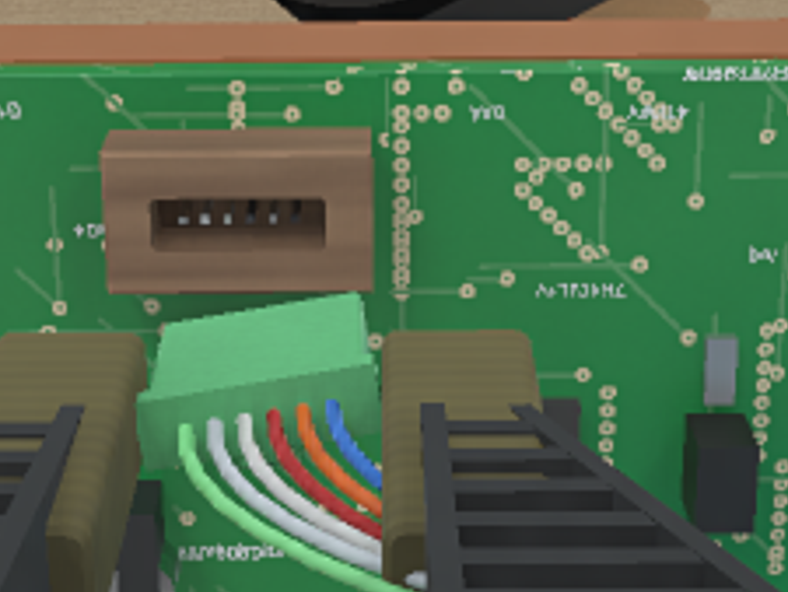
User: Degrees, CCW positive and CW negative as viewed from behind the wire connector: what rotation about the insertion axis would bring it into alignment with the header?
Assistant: -9°

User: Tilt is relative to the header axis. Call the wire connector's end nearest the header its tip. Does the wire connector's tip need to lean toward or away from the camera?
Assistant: It needs to lean toward the camera.

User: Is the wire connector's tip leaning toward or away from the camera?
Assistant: It's leaning away from the camera.

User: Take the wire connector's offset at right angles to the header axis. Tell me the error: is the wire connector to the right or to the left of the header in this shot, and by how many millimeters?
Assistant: To the right, 4 millimeters

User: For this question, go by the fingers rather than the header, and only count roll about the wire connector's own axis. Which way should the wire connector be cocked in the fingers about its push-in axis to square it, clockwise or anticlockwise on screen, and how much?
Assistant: clockwise, 9°

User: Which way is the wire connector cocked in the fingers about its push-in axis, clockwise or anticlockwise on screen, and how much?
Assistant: anticlockwise, 9°
